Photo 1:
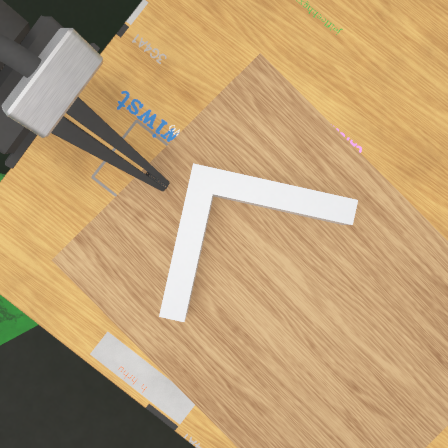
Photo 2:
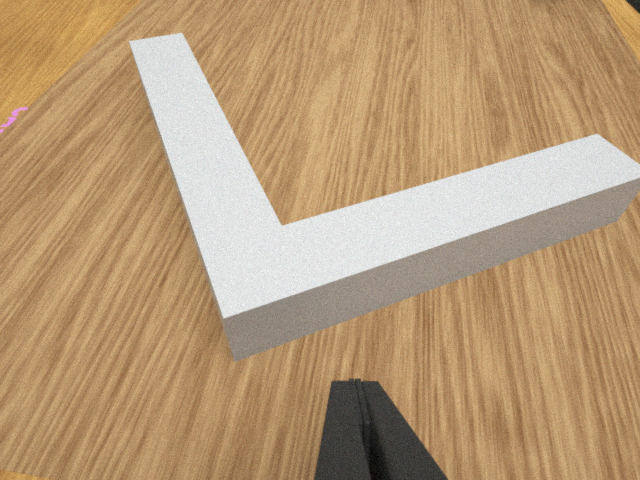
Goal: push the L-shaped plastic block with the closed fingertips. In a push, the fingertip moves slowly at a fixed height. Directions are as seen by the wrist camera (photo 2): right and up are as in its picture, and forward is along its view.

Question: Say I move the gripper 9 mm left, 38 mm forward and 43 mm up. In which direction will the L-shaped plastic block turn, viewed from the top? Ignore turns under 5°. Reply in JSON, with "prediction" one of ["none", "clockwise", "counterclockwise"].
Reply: {"prediction": "none"}

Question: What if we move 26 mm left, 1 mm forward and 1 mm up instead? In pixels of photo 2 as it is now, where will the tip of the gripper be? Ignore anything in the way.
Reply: [259, 393]
